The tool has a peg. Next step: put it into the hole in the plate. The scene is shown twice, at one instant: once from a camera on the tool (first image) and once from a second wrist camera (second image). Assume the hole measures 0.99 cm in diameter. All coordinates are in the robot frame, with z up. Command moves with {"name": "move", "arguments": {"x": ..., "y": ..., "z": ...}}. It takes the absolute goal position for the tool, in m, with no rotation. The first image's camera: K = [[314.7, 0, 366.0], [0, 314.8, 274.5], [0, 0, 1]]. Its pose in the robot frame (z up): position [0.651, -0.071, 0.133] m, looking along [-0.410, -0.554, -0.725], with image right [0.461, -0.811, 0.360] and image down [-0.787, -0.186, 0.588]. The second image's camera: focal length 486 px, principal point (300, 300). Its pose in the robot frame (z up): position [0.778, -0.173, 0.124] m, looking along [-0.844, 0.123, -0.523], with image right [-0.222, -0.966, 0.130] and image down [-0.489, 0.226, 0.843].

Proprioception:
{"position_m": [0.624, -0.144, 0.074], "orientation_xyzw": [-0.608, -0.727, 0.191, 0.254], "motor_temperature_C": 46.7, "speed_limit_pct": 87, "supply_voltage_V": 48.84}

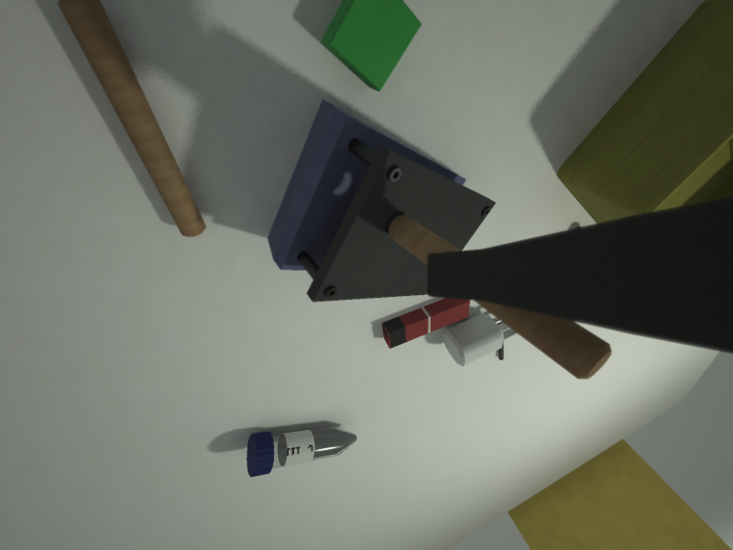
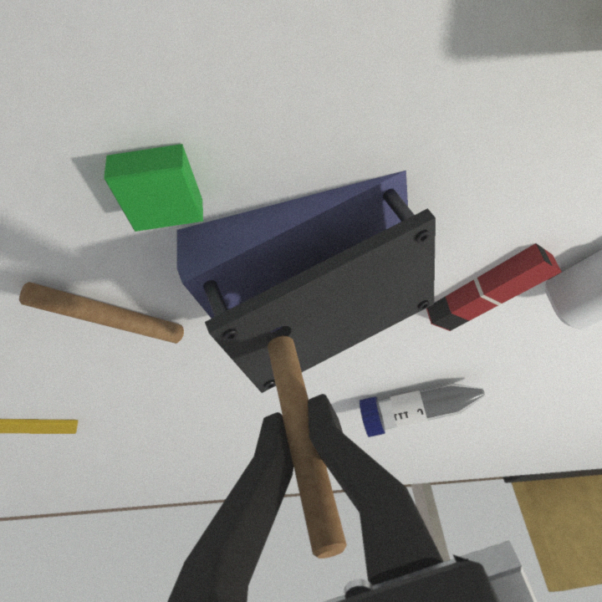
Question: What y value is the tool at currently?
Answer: -0.144 m

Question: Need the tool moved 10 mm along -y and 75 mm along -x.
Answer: {"name": "move", "arguments": {"x": 0.549, "y": -0.154, "z": 0.074}}

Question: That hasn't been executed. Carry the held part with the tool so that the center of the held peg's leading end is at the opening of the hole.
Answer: {"name": "move", "arguments": {"x": 0.624, "y": -0.144, "z": 0.071}}
